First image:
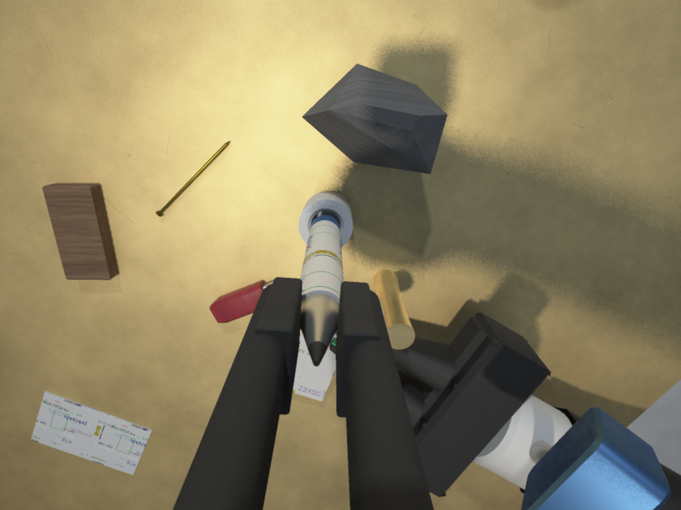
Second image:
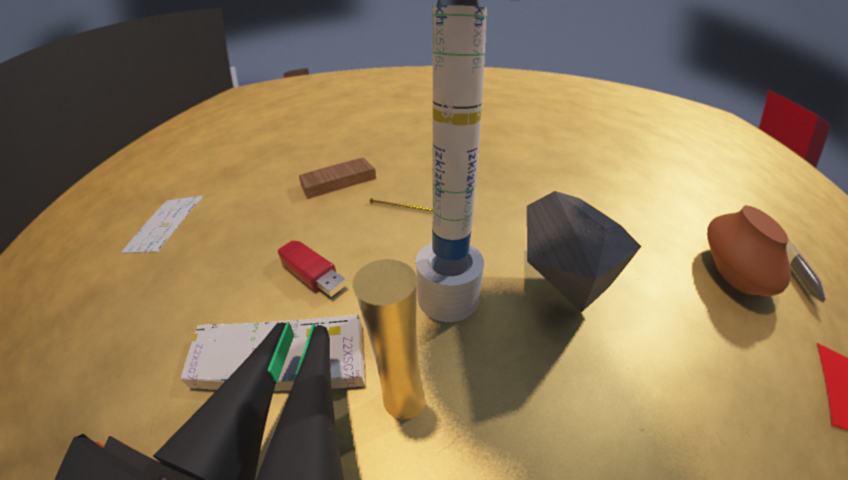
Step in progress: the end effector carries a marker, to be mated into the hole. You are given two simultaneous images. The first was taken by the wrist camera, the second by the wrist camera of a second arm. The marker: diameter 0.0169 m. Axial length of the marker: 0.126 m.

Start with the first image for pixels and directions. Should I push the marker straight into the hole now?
Yes. It's lined up and straight, so guide it straight in.
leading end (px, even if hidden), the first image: [325, 229]
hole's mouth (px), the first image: [325, 226]
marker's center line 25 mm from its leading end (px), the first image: [324, 242]
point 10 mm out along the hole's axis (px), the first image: [324, 230]
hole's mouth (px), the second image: [450, 260]
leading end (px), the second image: [450, 249]
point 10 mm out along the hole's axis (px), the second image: [450, 243]
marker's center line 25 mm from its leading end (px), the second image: [453, 202]
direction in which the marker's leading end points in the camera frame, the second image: [0.01, 0.78, 0.62]
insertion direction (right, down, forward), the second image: [0.02, 0.80, 0.60]
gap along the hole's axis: 7 mm
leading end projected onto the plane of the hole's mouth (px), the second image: [450, 260]
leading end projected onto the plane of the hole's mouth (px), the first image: [325, 226]
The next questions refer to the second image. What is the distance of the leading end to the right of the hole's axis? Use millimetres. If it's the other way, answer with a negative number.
0
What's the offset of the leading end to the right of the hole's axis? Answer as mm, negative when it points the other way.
0
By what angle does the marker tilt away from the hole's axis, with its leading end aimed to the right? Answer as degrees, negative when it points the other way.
-0.7
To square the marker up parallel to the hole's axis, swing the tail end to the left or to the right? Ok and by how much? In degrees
0.7 degrees left
